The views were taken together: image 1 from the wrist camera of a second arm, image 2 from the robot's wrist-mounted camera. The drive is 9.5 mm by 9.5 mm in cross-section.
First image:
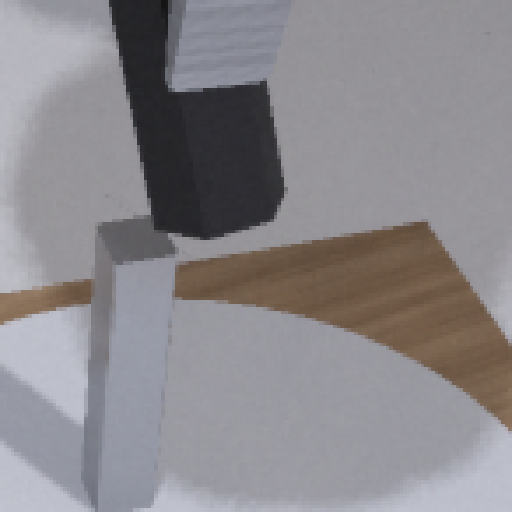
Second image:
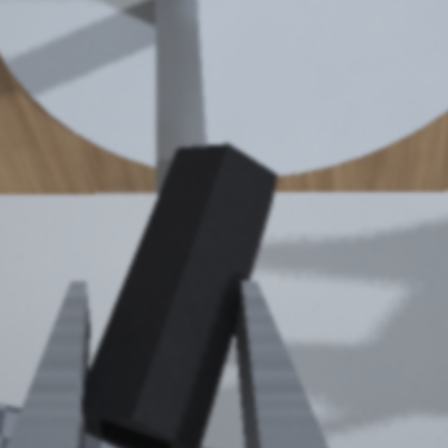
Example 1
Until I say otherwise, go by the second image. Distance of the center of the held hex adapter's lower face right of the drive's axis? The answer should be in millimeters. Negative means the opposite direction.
+7.6

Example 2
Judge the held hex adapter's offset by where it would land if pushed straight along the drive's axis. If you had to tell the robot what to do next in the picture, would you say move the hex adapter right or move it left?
I'd say move it left.

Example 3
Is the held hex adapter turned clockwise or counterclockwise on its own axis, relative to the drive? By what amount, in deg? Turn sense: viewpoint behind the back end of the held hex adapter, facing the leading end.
1 degree clockwise

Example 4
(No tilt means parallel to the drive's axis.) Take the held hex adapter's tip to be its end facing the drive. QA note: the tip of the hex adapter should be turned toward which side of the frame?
Left

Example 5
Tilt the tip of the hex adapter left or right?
Left

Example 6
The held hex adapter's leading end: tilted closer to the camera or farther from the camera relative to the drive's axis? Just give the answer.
Closer

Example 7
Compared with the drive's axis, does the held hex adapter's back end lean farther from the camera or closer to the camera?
Farther

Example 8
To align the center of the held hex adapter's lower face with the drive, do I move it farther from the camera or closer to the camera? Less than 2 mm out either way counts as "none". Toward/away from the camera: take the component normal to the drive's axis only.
Farther

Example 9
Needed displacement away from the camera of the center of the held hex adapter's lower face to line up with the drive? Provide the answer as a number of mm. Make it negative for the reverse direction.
+9.0
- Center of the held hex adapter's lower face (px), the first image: [220, 212]
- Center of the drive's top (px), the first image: [136, 239]
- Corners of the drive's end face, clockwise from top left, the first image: [94, 224], [157, 214], [179, 254], [115, 265]
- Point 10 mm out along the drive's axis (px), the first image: [140, 182]
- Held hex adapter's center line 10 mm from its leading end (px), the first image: [208, 144]
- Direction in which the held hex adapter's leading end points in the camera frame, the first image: [0.23, 0.92, 0.33]
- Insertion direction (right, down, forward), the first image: [0.02, 0.80, 0.60]
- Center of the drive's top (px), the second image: [181, 177]
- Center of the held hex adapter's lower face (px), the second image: [225, 176]
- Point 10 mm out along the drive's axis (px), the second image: [183, 221]
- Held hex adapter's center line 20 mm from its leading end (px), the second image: [189, 281]
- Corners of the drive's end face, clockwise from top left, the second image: [155, 160], [208, 159], [207, 194], [155, 195]
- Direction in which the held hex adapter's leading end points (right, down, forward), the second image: [0.33, -0.76, 0.56]
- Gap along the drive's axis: 8.2 mm
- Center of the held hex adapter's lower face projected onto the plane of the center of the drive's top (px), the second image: [222, 140]
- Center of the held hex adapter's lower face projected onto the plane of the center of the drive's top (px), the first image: [216, 258]
